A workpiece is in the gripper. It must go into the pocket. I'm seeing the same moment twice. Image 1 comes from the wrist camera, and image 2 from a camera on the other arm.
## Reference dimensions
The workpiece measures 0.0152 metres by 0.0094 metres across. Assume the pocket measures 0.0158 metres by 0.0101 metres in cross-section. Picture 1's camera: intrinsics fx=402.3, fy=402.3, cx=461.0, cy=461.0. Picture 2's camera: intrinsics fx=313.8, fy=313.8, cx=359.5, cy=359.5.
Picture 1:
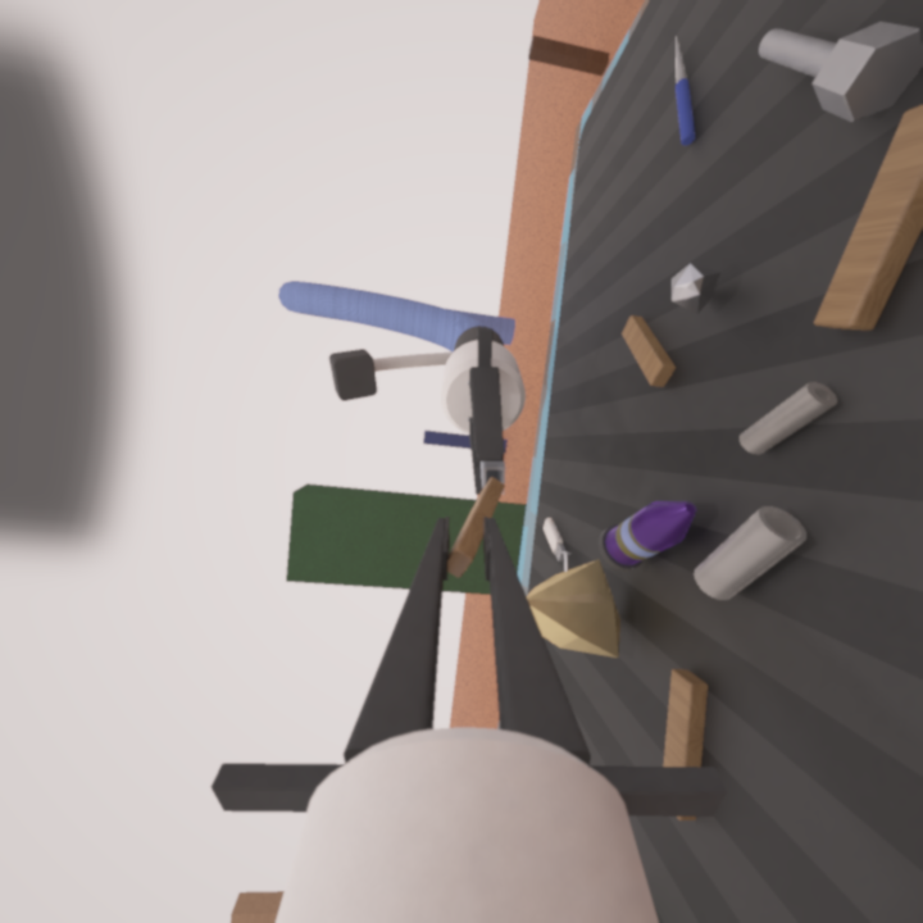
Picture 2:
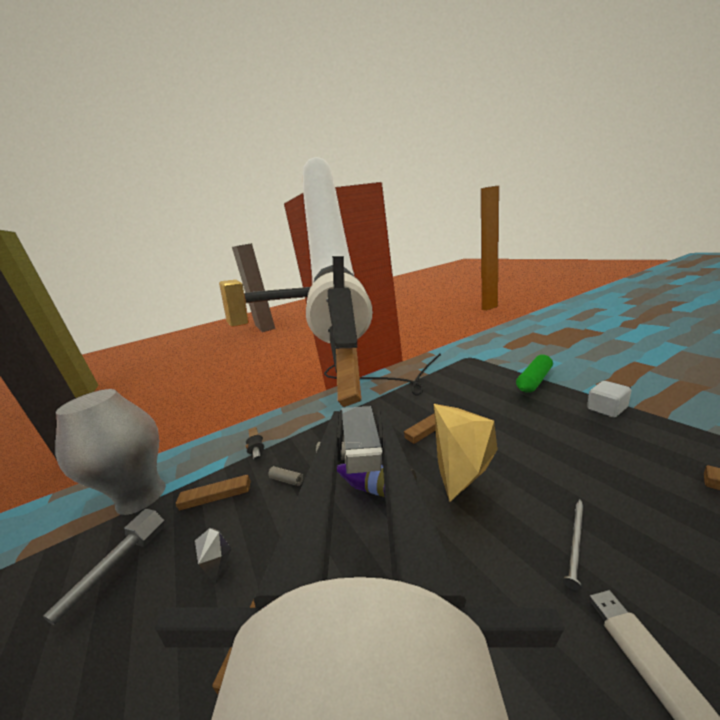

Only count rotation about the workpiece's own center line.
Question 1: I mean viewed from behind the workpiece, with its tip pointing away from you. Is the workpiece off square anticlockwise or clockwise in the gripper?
clockwise
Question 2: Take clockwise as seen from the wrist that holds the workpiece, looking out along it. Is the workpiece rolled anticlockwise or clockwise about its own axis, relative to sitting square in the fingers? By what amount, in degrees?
clockwise, 26.8°
